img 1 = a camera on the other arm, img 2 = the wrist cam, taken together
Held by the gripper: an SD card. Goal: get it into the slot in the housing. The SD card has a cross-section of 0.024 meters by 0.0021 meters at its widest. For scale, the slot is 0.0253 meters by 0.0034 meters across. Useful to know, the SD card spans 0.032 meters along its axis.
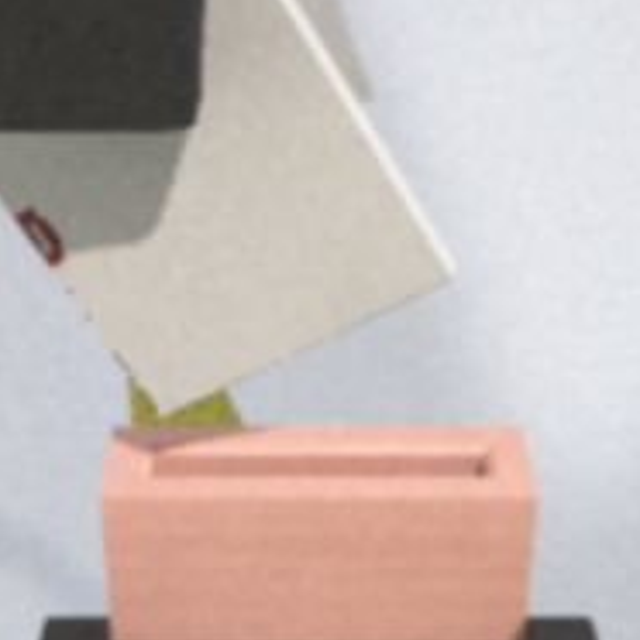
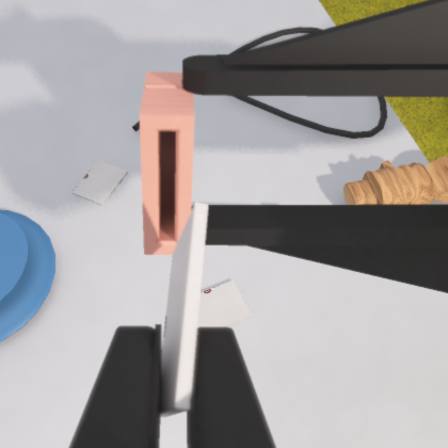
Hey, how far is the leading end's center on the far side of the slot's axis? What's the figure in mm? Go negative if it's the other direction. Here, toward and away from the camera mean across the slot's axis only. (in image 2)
1.0
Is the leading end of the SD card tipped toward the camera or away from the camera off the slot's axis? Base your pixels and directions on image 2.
Toward
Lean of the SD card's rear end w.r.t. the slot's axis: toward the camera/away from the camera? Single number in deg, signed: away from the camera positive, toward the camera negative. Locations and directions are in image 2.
32
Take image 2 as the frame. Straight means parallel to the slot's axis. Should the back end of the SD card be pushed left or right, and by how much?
Right, 5°
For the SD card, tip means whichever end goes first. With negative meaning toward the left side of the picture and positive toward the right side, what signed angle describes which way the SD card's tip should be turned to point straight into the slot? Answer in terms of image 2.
-5°
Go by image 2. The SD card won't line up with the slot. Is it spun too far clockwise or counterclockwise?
It's spun 10° too far clockwise.
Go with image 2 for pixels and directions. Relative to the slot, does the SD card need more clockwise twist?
No.
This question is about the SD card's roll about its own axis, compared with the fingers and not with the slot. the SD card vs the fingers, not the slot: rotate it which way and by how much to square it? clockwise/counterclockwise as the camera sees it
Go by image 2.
counterclockwise, 9°
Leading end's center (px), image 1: [303, 345]
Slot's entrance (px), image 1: [318, 460]
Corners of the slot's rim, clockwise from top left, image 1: [152, 447], [484, 447], [488, 472], [148, 472]
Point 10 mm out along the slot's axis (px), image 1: [318, 343]
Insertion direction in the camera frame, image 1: [0.00, 0.84, 0.55]
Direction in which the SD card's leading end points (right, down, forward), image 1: [0.53, 0.76, 0.39]
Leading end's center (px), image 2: [188, 230]
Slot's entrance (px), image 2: [166, 191]
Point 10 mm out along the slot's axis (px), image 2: [165, 219]
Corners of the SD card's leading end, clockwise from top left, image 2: [195, 201], [208, 203], [183, 253], [172, 252]
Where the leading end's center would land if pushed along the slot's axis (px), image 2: [187, 196]
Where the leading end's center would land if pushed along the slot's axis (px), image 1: [304, 491]
